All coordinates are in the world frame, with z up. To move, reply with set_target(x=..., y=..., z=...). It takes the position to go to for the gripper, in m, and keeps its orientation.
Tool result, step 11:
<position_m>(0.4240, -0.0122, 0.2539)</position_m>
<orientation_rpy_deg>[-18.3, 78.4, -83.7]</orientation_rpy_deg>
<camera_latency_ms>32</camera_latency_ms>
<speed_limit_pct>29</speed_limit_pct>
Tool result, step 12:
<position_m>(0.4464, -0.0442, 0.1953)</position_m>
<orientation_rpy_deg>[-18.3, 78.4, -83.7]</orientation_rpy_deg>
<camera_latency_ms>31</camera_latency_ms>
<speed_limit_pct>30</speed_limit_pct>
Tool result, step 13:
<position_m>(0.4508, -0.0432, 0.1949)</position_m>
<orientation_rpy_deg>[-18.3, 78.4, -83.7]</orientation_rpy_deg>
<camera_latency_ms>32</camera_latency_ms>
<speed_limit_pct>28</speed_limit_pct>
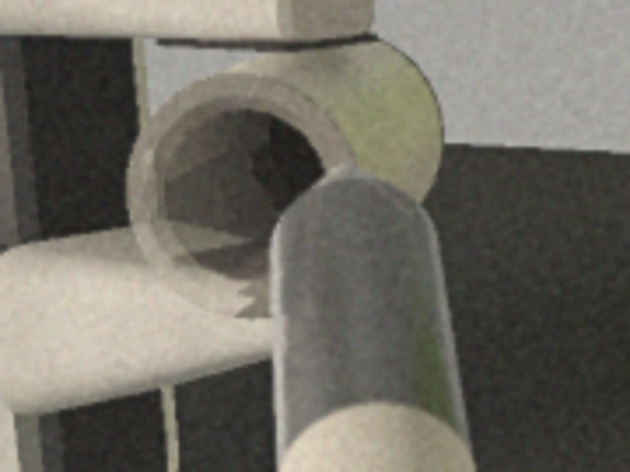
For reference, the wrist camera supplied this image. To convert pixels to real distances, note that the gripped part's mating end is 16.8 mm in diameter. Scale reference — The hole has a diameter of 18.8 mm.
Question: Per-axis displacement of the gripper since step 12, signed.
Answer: (0.0044, 0.0010, -0.0004)
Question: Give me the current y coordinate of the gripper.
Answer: -0.0432 m
